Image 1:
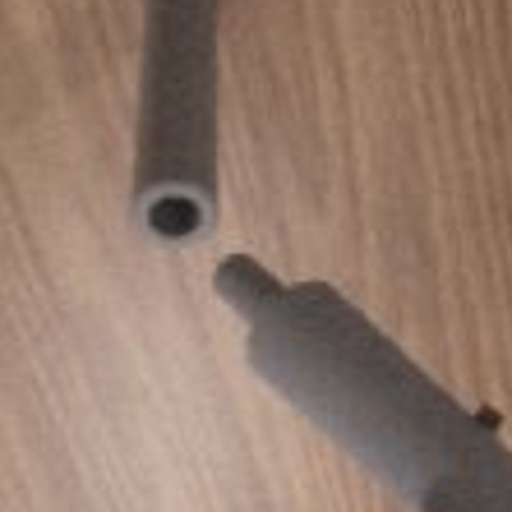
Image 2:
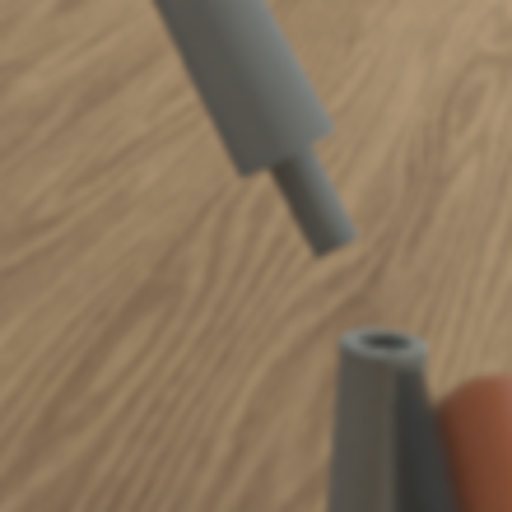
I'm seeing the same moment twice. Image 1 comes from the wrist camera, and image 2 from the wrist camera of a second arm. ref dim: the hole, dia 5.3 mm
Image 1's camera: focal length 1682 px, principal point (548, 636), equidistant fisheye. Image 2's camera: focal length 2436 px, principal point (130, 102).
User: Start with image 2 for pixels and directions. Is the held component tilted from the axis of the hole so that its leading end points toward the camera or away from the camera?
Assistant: toward

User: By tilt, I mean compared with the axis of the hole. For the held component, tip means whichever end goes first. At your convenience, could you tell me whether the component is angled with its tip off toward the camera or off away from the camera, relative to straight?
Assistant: Toward

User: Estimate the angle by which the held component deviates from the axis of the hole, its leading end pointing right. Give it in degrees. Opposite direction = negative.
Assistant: +32

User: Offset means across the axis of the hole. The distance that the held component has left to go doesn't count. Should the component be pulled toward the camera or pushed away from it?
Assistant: pulled

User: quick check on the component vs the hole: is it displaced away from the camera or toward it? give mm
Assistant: away from the camera, 2 mm

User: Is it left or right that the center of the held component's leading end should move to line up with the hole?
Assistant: right

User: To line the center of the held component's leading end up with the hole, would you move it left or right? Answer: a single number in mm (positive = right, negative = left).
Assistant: +5
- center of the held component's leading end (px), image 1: (232, 274)
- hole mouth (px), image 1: (174, 217)
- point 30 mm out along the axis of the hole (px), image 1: (171, 443)
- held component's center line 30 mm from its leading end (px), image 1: (427, 451)
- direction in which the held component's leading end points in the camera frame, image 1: [-0.65, -0.62, 0.44]
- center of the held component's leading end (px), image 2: (337, 247)
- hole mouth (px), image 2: (384, 341)
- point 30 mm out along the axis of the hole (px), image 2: (408, 38)
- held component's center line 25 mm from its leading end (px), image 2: (217, 19)
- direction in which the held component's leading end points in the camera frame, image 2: [0.47, 0.88, 0.03]
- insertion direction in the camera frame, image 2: [-0.06, 0.97, 0.22]
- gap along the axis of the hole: 8 mm
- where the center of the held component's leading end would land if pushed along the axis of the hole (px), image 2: (330, 330)
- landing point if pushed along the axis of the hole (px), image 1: (231, 216)

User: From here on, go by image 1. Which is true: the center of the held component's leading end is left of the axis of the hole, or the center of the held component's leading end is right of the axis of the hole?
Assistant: right

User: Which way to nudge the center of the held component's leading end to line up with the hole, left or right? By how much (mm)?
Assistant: left, 6 mm
